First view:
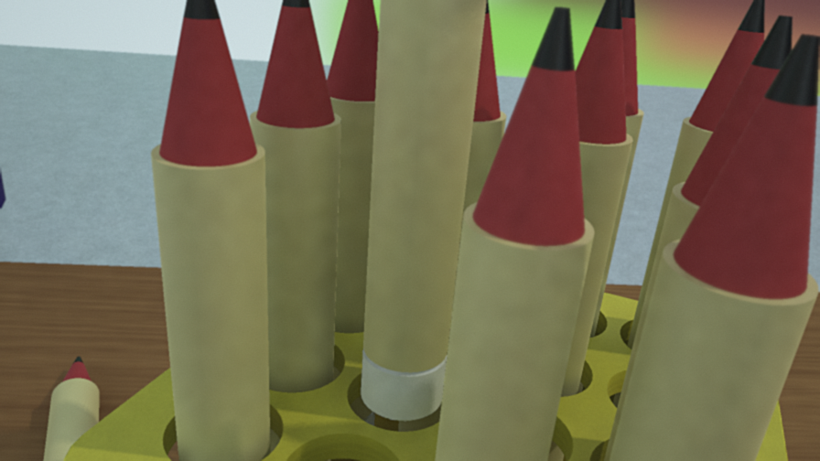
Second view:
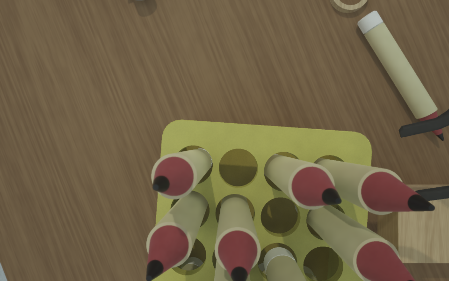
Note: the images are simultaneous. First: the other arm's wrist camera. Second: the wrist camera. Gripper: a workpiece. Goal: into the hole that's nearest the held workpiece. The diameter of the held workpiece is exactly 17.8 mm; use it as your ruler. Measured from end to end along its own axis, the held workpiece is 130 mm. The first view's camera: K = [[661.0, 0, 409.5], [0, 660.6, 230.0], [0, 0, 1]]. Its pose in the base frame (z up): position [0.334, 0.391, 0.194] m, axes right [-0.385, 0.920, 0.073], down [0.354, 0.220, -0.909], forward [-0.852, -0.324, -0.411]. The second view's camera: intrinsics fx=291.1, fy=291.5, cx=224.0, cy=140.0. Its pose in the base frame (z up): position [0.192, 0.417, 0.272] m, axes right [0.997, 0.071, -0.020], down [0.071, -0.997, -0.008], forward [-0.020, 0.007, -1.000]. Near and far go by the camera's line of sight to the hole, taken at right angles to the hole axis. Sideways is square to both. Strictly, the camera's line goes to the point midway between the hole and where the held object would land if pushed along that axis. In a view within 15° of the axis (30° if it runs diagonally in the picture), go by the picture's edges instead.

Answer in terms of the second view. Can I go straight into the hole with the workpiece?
Yes. It's lined up and straight, so push it straight in.
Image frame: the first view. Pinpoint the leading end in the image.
(401, 396)
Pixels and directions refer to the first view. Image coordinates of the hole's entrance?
(399, 395)
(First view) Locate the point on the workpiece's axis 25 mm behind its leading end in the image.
(409, 297)
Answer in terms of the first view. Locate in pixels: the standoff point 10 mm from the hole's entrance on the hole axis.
(402, 357)
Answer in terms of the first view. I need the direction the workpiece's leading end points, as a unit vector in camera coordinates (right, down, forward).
[-0.07, 0.91, 0.41]
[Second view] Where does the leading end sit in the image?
(278, 261)
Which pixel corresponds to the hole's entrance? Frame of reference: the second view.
(277, 262)
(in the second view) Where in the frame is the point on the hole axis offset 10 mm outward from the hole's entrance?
(280, 270)
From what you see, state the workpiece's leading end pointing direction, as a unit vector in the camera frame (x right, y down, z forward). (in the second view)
[0.02, 0.00, 1.00]
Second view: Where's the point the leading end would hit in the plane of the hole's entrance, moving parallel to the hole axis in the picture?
(278, 261)
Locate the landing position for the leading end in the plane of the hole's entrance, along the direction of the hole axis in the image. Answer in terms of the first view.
(401, 398)
